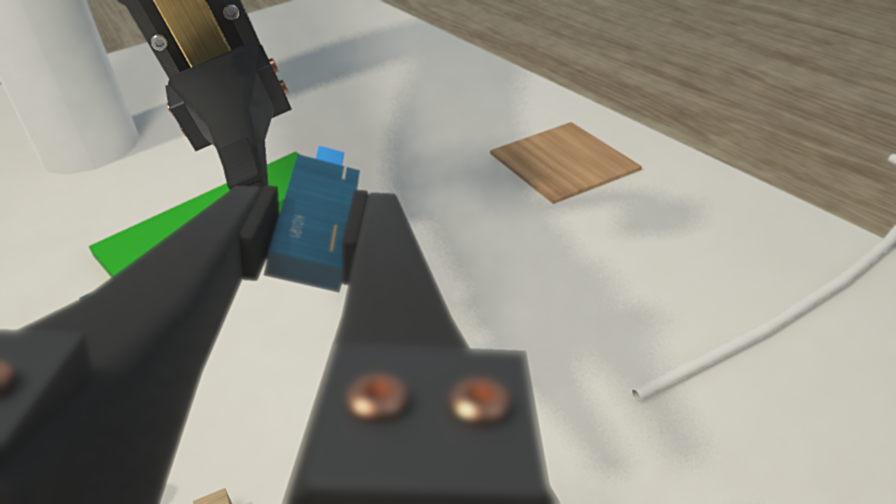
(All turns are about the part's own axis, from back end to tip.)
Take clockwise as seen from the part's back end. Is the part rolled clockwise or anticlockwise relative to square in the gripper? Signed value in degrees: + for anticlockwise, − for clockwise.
-14
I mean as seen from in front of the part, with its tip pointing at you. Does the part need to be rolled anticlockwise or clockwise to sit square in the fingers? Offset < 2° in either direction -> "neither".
Clockwise
